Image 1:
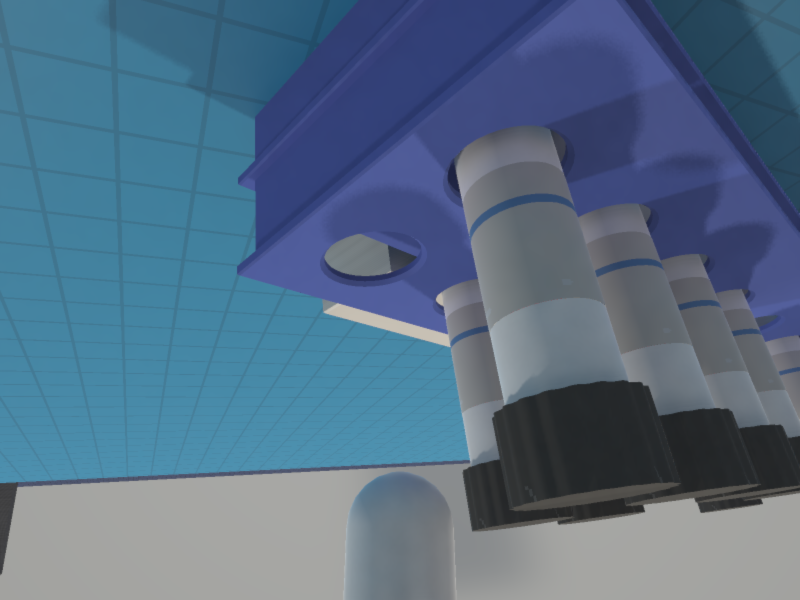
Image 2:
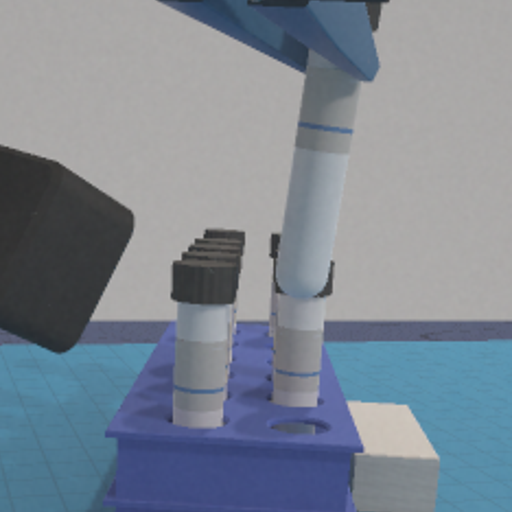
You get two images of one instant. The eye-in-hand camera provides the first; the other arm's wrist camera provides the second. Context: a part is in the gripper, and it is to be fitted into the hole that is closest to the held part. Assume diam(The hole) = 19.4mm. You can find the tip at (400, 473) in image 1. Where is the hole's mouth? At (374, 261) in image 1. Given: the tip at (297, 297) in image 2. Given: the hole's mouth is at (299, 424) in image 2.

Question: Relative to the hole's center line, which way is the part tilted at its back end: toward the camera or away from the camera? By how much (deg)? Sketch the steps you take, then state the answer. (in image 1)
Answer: If it were straight, the part would be seen about 82° from end-on
It's seen about 81° from end-on
Its back end leans 82 - 81 = 1° toward the camera, so its tip points away from the camera
So: 1° toward
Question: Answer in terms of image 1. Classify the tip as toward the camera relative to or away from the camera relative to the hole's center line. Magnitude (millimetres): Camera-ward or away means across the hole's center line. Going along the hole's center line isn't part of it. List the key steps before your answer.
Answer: Image 1: tip at (400, 473), hole at (374, 261)
Image 2: tip at (297, 297), hole at (299, 424)
Let g be the gap along the axis, d the offset away from image 1's camera, and s the offset to the right in image 1
s ≈ 0.3 mm
In image 1 it looks 33.2 mm out along the axis: 0.86 g + 0.5 d = 33.2
In image 2 it looks -3.3 mm across the axis (right is positive): 0.66 d - 0.75 s = -3.3
Solving: g = 41.3 mm, d = -4.7 mm
So: 4.7 mm toward
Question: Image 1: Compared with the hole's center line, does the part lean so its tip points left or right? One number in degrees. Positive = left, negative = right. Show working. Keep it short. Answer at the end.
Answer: Tip at (400, 473)
10 mm back along its center line: (400, 543)
If it were straight, that would be at (408, 542)
The difference has a component of 8.1 px left
At about 6.76 px/mm, that's 8.1 / 6.76 = 1.2 mm
Its back end leans asin(1.2 / 10) = 7° that way, so its tip points right
So: -7
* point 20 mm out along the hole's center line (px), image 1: (385, 356)
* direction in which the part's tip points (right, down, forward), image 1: [0.00, -0.90, 0.44]
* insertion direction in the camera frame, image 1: [-0.12, -0.89, 0.44]
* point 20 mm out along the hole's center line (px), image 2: (303, 363)
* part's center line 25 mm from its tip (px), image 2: (311, 216)
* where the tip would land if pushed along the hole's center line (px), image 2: (288, 427)
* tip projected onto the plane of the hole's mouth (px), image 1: (373, 248)
